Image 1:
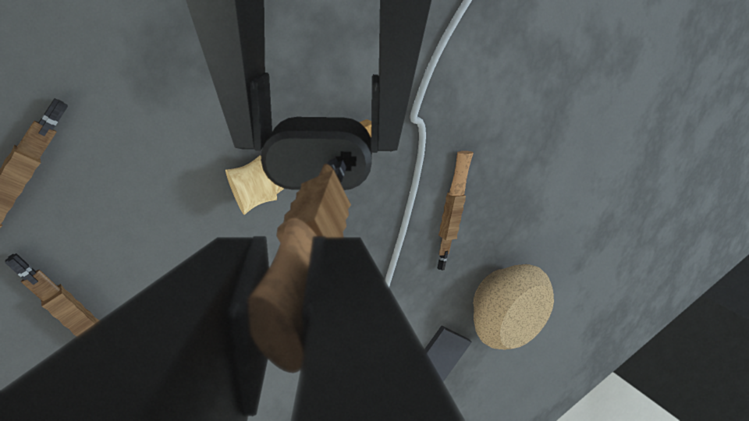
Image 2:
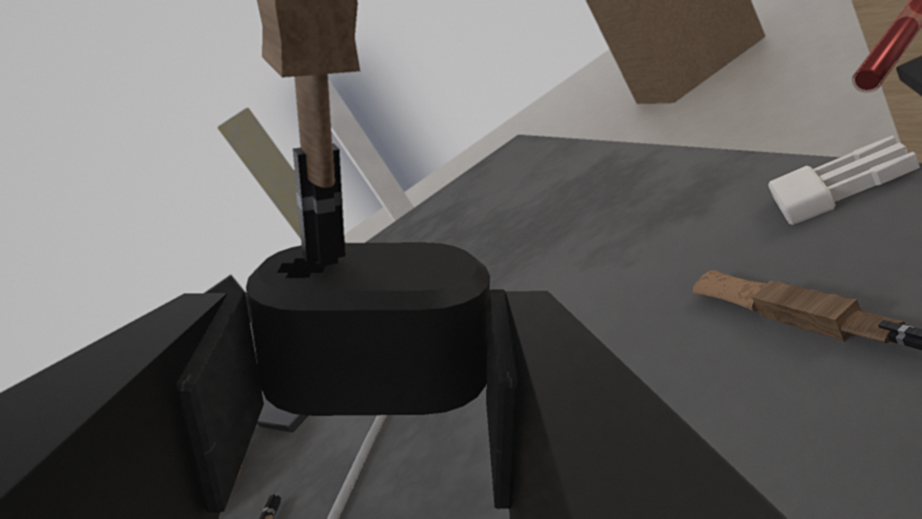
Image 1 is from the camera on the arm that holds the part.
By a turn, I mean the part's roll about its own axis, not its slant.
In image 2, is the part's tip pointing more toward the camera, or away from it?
away
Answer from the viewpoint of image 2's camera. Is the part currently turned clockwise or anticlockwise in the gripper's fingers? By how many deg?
anticlockwise, 25°
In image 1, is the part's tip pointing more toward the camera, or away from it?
away
